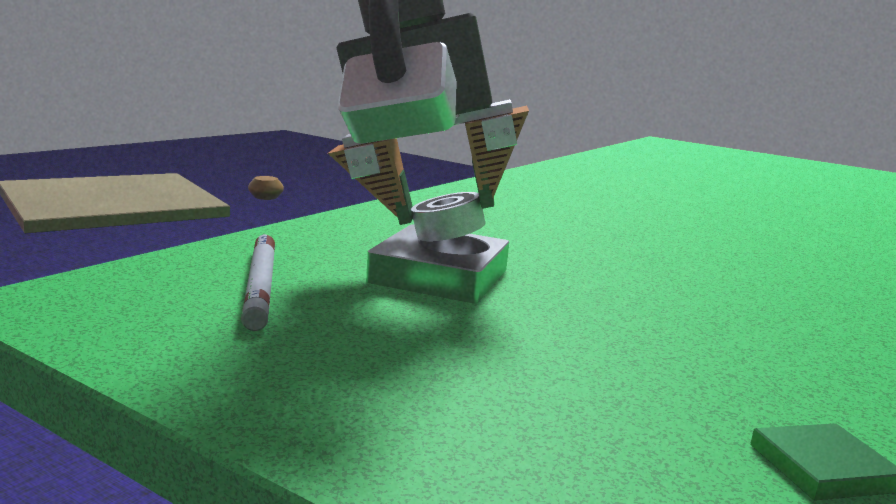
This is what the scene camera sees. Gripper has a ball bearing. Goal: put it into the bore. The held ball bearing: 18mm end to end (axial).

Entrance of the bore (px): [454, 243]
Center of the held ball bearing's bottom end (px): [451, 229]
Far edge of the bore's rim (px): [454, 234]
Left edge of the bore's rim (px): [419, 240]
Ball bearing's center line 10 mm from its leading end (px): [447, 213]
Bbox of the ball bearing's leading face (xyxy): [417, 219, 485, 241]
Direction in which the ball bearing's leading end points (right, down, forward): [0.21, 0.94, 0.27]
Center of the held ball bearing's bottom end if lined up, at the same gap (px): [455, 230]
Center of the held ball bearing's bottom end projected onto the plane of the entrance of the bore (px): [450, 243]
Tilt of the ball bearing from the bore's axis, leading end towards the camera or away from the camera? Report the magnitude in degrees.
0°
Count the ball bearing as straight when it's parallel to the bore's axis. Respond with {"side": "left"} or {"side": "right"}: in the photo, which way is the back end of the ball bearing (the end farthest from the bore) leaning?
{"side": "left"}
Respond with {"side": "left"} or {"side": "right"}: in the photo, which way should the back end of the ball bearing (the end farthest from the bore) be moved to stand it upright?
{"side": "right"}
